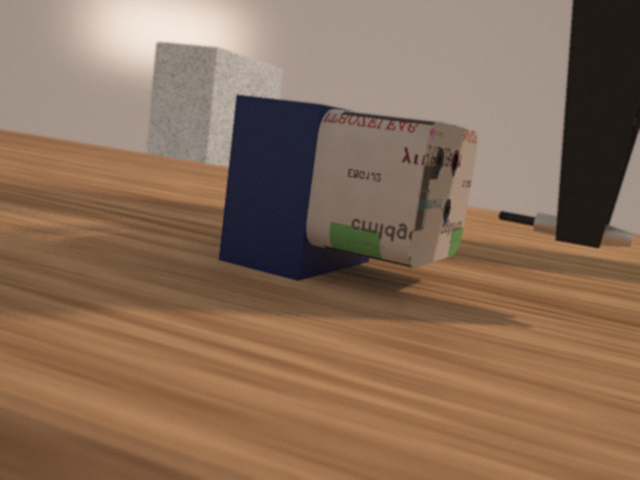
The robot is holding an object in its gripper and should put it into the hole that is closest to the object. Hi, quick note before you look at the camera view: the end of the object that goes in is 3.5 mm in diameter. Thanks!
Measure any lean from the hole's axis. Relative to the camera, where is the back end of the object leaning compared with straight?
Toward the camera
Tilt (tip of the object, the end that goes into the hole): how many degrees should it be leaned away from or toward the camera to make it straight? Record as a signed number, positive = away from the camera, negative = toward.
-2.8°
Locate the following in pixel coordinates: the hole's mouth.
[447, 210]
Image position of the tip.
[499, 215]
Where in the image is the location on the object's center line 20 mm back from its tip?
[552, 225]
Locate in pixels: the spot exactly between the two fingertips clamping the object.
[579, 242]
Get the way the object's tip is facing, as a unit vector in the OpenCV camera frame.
[-0.84, -0.21, 0.49]
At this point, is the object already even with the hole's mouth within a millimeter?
no
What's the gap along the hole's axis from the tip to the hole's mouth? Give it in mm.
20.6 mm
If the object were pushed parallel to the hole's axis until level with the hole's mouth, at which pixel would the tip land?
[448, 205]
